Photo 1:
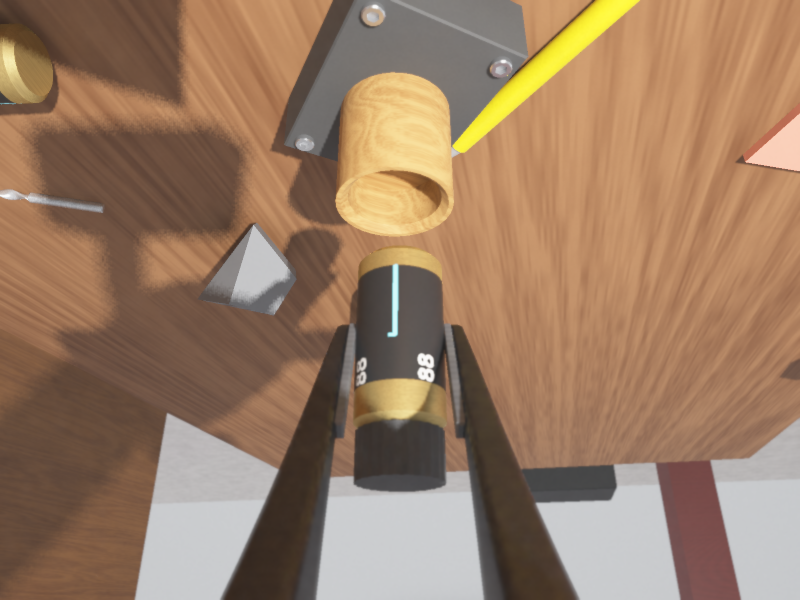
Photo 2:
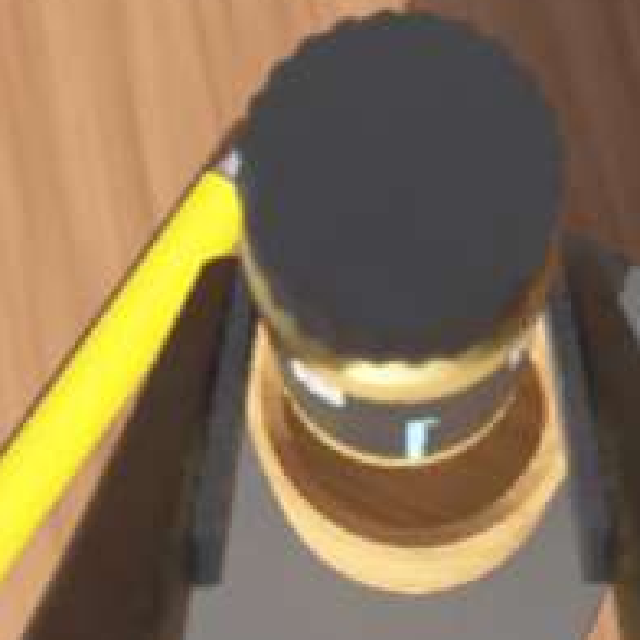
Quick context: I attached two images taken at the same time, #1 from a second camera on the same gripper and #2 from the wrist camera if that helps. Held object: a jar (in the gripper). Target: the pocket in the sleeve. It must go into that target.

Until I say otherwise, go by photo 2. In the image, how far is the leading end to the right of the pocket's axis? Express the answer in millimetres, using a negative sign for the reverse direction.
-1.5
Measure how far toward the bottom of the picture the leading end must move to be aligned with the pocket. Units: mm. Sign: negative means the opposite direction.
0.6
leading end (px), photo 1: (400, 263)
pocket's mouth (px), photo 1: (394, 204)
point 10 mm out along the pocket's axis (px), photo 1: (394, 234)
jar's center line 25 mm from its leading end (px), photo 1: (399, 348)
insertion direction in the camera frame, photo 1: [0.00, -0.89, 0.45]
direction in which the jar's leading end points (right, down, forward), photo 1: [0.00, -0.89, 0.45]
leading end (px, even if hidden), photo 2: (400, 340)
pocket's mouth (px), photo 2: (416, 384)
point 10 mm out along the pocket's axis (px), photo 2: (417, 365)
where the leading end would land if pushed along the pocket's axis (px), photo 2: (401, 377)
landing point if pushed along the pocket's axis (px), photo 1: (400, 205)
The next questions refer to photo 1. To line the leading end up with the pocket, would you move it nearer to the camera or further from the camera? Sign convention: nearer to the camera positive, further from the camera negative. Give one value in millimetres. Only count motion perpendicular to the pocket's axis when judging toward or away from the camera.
0.6
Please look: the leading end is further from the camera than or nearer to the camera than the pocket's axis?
further
